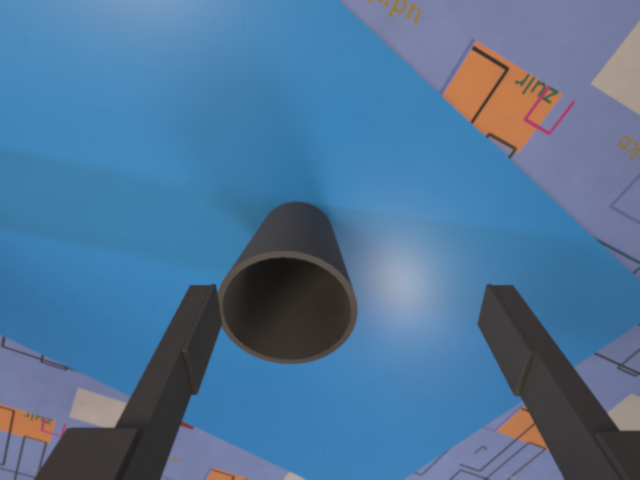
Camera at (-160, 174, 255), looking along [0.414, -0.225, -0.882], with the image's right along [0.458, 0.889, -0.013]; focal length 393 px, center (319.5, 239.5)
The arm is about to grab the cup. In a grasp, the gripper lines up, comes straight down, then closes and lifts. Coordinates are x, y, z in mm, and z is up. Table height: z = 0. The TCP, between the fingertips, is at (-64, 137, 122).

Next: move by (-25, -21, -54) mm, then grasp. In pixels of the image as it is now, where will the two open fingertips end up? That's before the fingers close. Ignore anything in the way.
(183, 221) and (392, 220)

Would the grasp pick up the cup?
No.

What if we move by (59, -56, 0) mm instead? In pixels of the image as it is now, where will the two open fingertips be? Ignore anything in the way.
(193, 425) and (406, 426)

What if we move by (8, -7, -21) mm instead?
(226, 295) and (456, 296)

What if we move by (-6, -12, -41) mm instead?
(213, 254) and (427, 254)

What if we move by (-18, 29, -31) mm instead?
(266, 210) and (508, 210)
